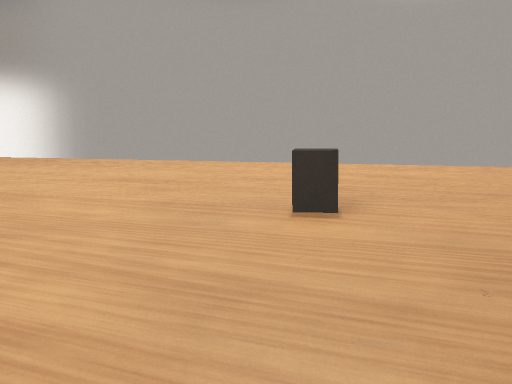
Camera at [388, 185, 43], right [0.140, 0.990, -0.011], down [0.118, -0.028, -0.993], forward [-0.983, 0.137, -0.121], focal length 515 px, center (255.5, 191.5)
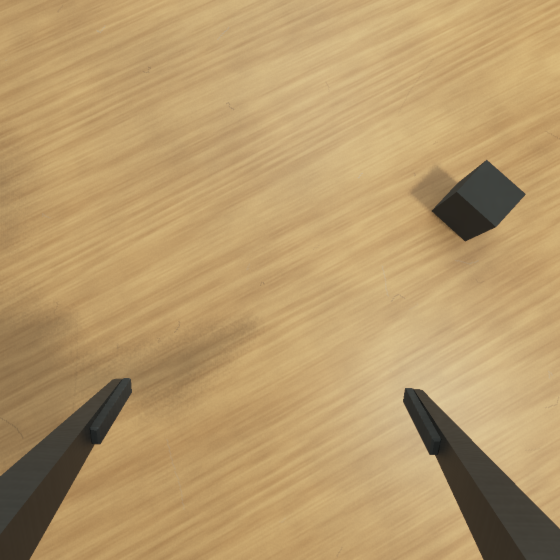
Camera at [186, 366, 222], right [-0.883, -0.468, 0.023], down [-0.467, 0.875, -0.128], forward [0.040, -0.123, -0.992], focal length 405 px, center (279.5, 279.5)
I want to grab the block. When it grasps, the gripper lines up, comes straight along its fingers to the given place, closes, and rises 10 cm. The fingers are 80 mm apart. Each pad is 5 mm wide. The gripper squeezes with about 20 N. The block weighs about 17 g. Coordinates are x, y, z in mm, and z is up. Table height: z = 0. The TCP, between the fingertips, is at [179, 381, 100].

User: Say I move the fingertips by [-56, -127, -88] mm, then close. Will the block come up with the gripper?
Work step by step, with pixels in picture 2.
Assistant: Open fingertips: [397, 199] and [543, 206]
Their height above the table: 12 mm
Way in: clear.
The fingers overlap it by 23 mm from their tips.
Width at the pads: 34 mm
Once gripped, the pads press on it head-on.
Weight: about 17 g
Center of mass: [475, 203]
The pads can hold that.
Answer: Yes

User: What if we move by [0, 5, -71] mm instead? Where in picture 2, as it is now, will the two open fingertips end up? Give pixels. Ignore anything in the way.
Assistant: [178, 375] and [349, 381]
